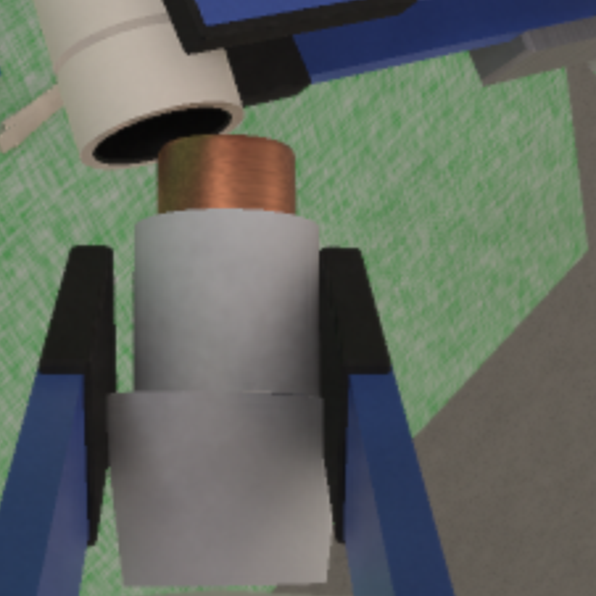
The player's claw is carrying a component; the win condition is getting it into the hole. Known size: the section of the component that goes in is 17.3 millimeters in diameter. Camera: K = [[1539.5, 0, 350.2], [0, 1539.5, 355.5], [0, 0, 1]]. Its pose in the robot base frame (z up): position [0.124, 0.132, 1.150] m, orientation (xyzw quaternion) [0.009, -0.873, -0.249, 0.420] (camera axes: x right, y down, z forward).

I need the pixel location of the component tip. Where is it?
(226, 151)

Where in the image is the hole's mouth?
(162, 136)

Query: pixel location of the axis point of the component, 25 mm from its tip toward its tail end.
(227, 348)

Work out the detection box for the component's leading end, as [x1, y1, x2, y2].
[161, 134, 292, 167]

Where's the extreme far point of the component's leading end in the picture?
(230, 167)

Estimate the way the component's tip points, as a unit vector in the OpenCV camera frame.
[-0.01, -0.99, 0.12]

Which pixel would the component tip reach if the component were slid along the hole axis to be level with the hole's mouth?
(212, 105)

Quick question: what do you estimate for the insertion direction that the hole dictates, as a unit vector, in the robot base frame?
[-0.08, -0.71, -0.70]

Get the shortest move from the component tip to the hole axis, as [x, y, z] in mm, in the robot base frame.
[0.6, 6.9, -7.0]

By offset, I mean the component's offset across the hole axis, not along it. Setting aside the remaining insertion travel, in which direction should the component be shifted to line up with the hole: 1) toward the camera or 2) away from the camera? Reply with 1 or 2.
2

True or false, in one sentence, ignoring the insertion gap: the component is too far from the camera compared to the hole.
False, it is not too far from the camera.
